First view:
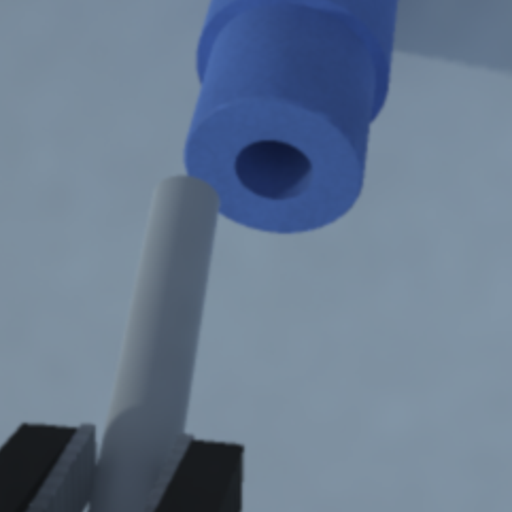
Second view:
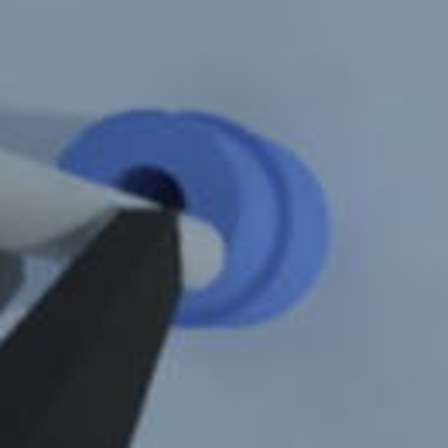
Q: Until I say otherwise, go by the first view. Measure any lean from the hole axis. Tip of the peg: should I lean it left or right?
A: Right.
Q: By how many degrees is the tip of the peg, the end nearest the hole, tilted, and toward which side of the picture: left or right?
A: 3° to the left
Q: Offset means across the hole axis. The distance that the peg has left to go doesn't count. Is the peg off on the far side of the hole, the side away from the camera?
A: No
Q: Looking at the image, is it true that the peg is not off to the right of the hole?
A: Yes
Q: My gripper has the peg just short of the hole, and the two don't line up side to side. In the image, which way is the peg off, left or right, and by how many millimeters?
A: Left, 9.5 mm
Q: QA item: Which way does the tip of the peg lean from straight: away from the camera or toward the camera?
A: The tip leans 2° toward the camera.
